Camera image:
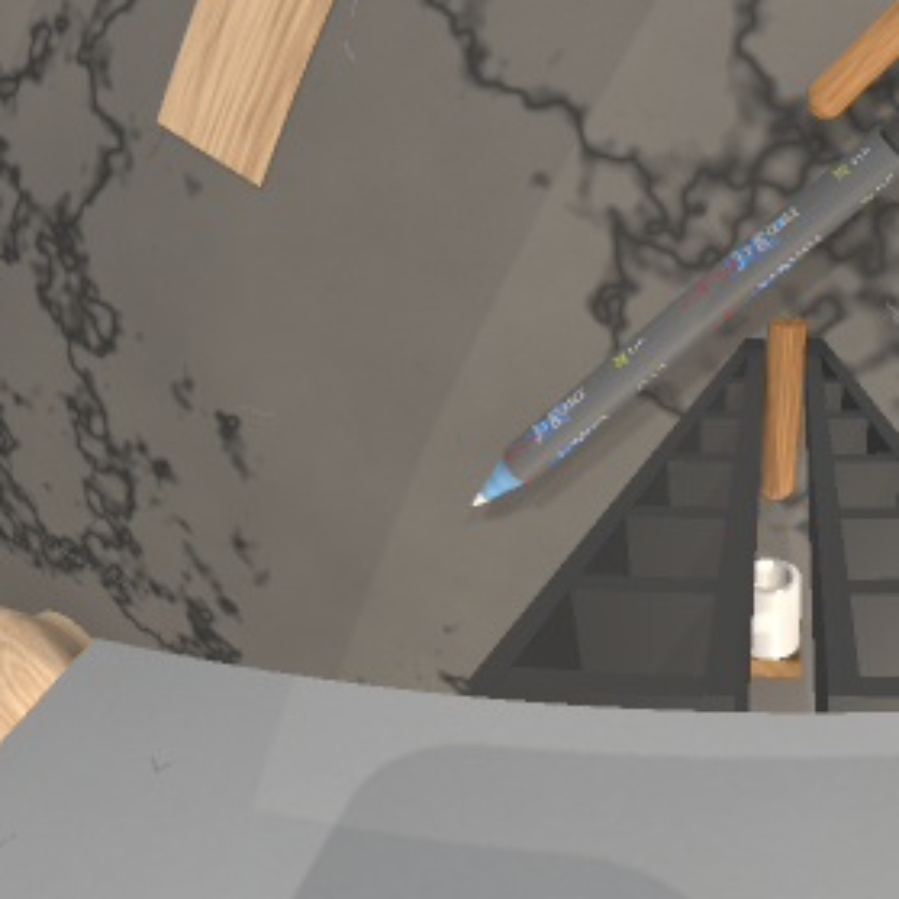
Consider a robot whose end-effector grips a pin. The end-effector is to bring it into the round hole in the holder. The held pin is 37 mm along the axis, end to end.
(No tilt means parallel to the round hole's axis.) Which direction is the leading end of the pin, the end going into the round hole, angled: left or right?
left
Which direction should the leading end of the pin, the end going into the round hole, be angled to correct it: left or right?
right
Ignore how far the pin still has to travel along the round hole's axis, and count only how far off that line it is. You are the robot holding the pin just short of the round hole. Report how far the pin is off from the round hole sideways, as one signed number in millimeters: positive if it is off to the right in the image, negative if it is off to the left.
+1 mm
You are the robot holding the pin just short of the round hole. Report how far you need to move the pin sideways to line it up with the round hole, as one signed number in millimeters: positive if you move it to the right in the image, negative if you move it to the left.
-1 mm
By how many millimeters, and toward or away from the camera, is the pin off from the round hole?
2 mm away from the camera.
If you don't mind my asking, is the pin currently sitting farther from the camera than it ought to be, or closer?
farther
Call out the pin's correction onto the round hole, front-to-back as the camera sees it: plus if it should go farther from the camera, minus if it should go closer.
-2 mm
